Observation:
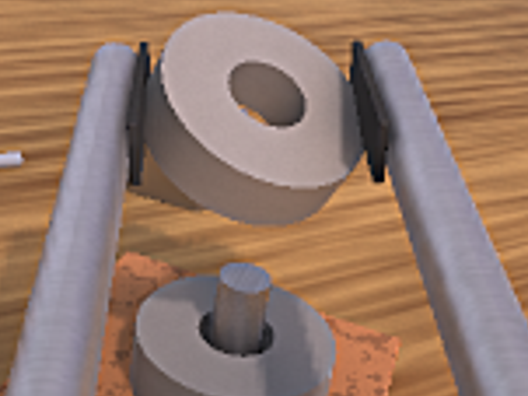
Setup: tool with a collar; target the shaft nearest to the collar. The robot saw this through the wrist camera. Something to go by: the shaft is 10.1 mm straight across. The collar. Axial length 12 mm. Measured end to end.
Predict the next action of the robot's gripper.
Tilt the collar's top 18° to the left and 23° away from the viewer, pivoting on its lower end. Move the collar 5.3 mm to the right and 3.5 mm toward the viewer. Then slide it straight on.
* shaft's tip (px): x=245, y=277
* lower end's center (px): x=240, y=135
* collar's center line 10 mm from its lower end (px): x=262, y=100
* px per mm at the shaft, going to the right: 5.2
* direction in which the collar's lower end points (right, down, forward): [-0.38, 0.65, 0.65]
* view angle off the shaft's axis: 58°
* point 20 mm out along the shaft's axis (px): x=261, y=183
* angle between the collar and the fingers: 74°
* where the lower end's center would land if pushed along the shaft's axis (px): x=220, y=262
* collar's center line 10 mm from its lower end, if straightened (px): x=248, y=84
